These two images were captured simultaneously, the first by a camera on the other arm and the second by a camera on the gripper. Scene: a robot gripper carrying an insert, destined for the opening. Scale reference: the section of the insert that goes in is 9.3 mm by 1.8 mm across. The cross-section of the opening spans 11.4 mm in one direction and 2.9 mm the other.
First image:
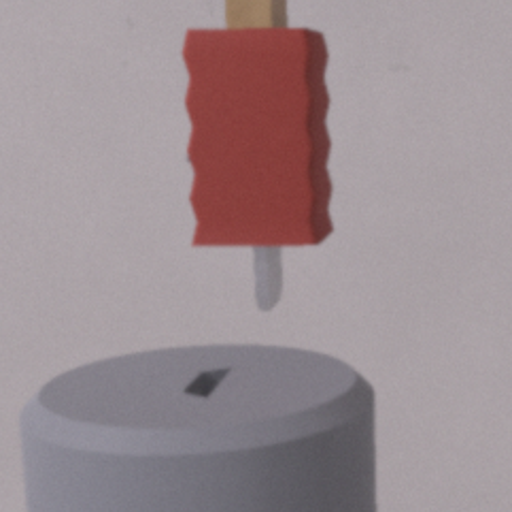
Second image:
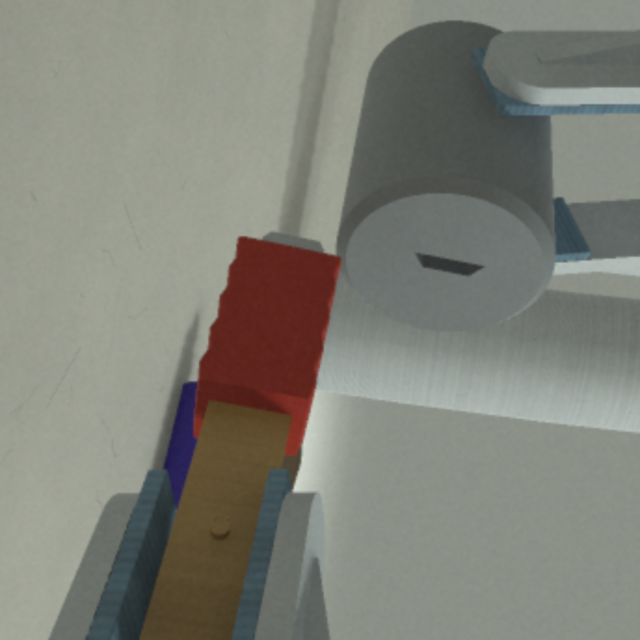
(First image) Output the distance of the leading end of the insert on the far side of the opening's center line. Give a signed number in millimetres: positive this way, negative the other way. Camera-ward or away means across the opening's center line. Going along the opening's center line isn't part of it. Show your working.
The first image: leading end at [269, 306], opening at [206, 381]
The second image: leading end at [294, 239], opening at [447, 265]
Let g be the gap along the axis, d the offset away from the first image's camera, and s the offset to the right in the first image
s ≈ 7.1 mm
In the first image it looks 8.7 mm out along the axis: 0.97 g + 0.26 d - 0.01 s = 8.7
In the second image it looks -23.2 mm across the axis (right is positive): -1.0 d - 0.04 s = -23.2
Solving: g = 2.9 mm, d = 22.9 mm
Answer: 22.9
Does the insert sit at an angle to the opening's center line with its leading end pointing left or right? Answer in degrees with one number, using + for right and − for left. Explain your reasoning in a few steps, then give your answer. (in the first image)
Leading end at [269, 306]
30 mm back along its center line: [259, 53]
If it were straight, that would be at [260, 53]
The difference has a component of 0.9 px left
At about 8.72 px/mm, that's 0.9 / 8.72 = 0.1 mm
Its back end leans asin(0.1 / 30) = 0° that way
Answer: 0
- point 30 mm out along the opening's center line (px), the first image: [192, 80]
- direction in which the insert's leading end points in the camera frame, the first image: [0.01, 0.99, 0.17]
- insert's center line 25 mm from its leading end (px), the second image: [261, 372]
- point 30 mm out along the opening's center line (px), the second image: [436, 424]
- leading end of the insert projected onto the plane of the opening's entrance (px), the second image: [297, 226]
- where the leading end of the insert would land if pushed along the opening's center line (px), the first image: [269, 328]
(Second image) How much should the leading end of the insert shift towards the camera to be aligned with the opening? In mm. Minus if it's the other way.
-3.7
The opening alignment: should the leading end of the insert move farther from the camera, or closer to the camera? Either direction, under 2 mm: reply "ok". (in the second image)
farther
